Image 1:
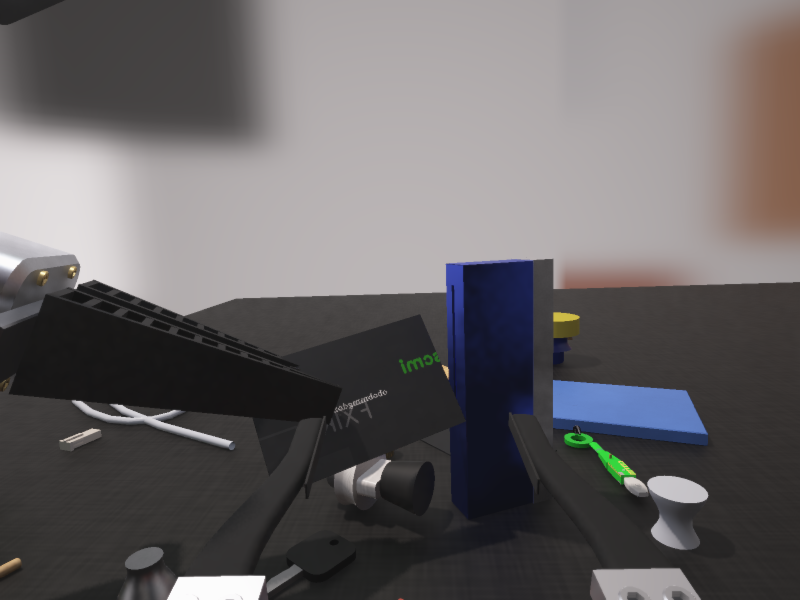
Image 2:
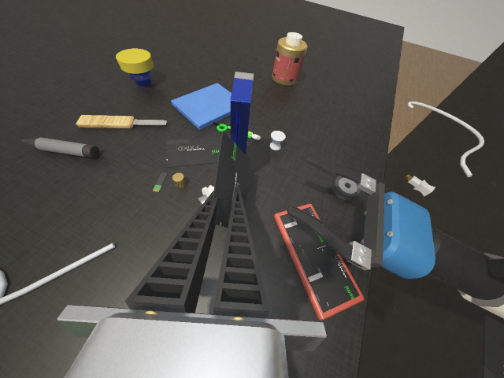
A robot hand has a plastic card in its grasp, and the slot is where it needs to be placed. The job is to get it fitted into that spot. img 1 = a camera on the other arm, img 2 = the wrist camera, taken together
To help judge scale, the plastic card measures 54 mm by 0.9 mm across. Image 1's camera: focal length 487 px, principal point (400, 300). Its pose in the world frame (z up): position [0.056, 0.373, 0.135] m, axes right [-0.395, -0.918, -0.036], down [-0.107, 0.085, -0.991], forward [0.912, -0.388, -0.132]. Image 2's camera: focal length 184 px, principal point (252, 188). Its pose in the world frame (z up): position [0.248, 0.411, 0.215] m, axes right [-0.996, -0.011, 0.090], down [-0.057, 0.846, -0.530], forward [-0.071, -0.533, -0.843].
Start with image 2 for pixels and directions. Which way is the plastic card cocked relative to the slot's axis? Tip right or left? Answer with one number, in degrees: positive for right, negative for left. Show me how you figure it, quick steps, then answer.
Tip at (237, 146)
50 mm back along its center line: (232, 190)
If it were straight, that would be at (232, 186)
The difference has a component of 1.3 px right
At about 1.08 px/mm, that's 1.3 / 1.08 = 1.2 mm
Its back end leans asin(1.2 / 50) = 1° that way, so its tip points left
=> -1
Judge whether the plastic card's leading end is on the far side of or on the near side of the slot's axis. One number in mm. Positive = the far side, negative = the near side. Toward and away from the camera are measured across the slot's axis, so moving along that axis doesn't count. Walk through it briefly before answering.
Image 2: tip at (237, 146), slot at (237, 134)
Image 1: tip at (442, 365), slot at (454, 344)
Let g be the gap along the axis, d the offset away from image 2's camera, and s the offset to the right in image 2
s ≈ 1.6 mm
In image 2 it looks 11.6 mm out along the axis: 0.67 g + 0.74 d = 11.6
In image 1 it looks 9.3 mm across the axis (down is positive): 0.95 d + 0.32 s = 9.3
Solving: g = 7.1 mm, d = 9.3 mm
=> 9.3
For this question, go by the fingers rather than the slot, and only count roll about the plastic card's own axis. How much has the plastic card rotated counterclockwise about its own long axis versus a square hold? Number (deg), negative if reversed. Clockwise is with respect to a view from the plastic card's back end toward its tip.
31
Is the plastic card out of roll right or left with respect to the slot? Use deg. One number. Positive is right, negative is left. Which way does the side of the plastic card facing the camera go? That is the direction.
-31
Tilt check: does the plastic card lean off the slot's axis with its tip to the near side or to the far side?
Near side
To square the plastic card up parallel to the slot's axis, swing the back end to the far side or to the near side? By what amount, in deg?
Near side, 11 degrees
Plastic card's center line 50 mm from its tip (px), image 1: (340, 401)
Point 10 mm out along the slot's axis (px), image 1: (434, 346)
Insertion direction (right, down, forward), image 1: [0.93, -0.08, 0.35]
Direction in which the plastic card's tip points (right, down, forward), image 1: [0.91, -0.27, 0.33]
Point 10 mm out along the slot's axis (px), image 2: (236, 141)
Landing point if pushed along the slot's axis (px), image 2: (238, 141)
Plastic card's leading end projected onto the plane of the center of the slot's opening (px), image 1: (455, 364)
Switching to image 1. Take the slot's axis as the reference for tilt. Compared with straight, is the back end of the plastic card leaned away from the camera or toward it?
Away from the camera
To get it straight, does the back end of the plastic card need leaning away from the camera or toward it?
Toward the camera
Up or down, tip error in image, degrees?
Up 10°
